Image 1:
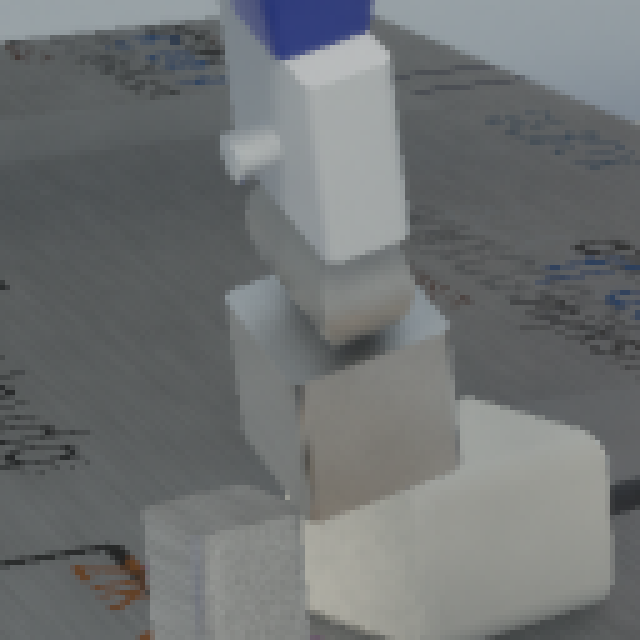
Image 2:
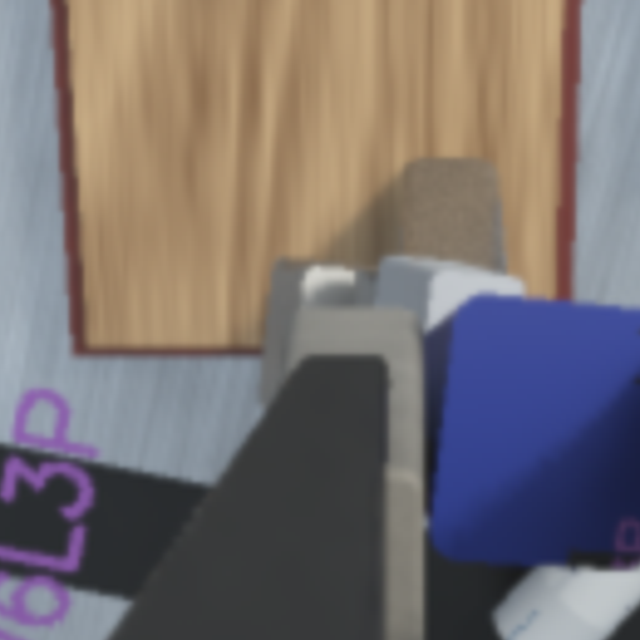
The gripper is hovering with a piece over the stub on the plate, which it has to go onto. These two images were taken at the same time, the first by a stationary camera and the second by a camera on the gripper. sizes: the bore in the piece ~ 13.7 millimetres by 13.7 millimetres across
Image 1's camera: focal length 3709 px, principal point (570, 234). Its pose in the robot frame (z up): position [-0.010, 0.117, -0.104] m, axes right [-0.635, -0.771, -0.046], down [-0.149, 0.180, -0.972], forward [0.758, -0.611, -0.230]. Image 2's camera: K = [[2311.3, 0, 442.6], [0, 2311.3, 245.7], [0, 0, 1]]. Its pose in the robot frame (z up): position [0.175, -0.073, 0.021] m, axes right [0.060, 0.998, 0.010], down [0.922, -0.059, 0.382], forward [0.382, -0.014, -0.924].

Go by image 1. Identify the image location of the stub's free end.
(221, 509)
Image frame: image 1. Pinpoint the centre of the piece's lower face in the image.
(352, 450)
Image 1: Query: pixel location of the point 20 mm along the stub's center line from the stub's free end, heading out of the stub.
(208, 314)
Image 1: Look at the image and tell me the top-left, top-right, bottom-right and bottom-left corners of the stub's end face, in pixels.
(133, 509), (244, 482), (310, 510), (198, 538)
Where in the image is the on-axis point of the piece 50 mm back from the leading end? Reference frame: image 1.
(303, 33)
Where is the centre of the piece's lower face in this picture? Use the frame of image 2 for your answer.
(340, 340)
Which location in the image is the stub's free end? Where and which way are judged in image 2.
(455, 361)
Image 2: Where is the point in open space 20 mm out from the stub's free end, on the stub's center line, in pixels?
(458, 444)
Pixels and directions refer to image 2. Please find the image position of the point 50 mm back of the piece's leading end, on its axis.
(461, 392)
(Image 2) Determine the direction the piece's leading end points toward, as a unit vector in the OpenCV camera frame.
[-0.26, -0.05, 0.96]
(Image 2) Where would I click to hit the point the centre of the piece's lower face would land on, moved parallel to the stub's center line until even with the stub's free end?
(341, 323)
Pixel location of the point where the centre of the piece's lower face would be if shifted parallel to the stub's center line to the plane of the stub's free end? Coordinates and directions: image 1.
(355, 493)
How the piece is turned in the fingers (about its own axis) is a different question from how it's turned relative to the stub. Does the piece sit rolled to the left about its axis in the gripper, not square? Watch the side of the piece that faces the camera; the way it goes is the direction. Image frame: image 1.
Yes
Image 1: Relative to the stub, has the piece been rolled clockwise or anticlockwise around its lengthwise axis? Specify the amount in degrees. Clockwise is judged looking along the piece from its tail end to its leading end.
Clockwise, 9 degrees
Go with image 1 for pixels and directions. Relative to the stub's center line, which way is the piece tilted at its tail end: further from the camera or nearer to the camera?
Nearer
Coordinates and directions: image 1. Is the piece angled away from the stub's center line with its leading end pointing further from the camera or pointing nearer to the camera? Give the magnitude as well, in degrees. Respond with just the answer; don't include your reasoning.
Further, 24 degrees
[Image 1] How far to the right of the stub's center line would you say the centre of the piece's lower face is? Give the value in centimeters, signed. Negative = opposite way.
1.3
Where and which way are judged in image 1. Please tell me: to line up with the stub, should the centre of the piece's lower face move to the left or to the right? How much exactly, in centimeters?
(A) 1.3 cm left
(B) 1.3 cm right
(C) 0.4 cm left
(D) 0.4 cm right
A
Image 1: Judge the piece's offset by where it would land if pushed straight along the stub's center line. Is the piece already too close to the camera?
No
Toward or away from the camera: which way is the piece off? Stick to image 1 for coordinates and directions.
Away from the camera
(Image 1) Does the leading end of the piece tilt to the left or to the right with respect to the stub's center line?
Right
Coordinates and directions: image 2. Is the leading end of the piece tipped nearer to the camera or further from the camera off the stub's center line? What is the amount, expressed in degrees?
Further, 20 degrees
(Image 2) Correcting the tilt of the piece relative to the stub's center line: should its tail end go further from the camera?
Yes
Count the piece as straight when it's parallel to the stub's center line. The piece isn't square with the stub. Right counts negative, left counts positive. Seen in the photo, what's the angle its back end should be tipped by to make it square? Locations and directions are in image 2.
14°
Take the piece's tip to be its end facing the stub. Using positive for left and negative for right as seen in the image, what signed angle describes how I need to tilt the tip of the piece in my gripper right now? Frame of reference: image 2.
-14°
